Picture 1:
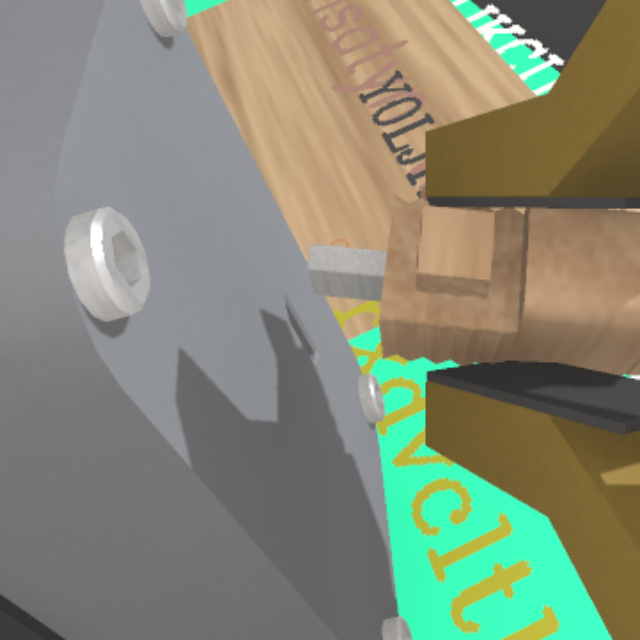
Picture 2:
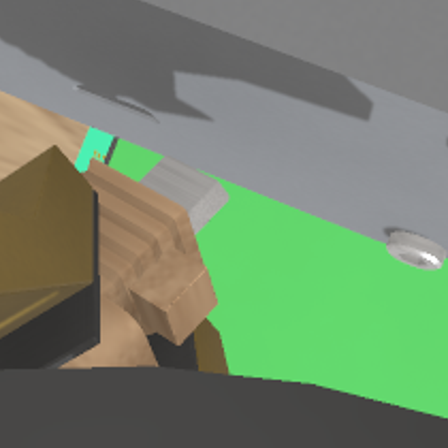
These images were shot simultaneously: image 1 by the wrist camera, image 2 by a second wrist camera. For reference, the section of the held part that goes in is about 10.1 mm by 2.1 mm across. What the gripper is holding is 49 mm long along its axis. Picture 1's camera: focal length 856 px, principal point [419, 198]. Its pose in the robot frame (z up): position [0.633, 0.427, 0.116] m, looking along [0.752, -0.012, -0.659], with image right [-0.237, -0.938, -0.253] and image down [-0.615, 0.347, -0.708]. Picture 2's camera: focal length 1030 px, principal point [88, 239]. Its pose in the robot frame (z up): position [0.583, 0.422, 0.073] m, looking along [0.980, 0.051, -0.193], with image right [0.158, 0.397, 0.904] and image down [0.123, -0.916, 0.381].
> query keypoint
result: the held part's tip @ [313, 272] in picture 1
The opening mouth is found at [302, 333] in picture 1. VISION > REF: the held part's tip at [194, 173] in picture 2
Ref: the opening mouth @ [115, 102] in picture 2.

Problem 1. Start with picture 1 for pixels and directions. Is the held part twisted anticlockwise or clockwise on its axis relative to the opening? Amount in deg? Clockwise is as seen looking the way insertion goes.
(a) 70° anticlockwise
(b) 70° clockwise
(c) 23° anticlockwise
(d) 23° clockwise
c
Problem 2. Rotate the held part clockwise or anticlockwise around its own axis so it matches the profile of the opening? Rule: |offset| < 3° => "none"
clockwise
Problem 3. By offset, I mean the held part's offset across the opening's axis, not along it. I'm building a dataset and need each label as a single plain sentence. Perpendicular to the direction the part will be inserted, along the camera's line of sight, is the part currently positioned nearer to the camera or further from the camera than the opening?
It is positioned nearer to the camera.
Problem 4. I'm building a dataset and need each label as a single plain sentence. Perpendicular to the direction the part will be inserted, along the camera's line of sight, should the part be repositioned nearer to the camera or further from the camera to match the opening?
It should be repositioned further from the camera.
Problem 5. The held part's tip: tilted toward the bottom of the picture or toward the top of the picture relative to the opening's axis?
up
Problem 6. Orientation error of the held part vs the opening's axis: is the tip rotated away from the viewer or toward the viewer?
toward
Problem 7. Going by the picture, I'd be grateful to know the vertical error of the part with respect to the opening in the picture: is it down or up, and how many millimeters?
Up, 5.7 mm
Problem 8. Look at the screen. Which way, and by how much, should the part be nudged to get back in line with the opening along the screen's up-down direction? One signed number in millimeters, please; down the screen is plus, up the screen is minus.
+5.7 mm
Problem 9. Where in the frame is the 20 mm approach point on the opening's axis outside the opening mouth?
[477, 284]
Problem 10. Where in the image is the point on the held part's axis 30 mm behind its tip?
[624, 303]
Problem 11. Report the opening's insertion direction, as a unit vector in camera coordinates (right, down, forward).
[-0.96, 0.28, 0.07]
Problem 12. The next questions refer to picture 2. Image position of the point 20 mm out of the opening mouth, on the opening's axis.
[42, 258]
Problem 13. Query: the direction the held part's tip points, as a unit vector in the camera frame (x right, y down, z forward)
[0.68, -0.67, 0.30]
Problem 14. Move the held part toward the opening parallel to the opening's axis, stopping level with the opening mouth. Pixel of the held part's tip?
[213, 129]
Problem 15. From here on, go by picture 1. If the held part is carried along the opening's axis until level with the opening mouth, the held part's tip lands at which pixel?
[260, 287]
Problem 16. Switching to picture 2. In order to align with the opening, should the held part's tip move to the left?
yes
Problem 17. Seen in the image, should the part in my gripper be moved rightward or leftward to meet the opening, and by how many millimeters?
Leftward, 11.4 mm
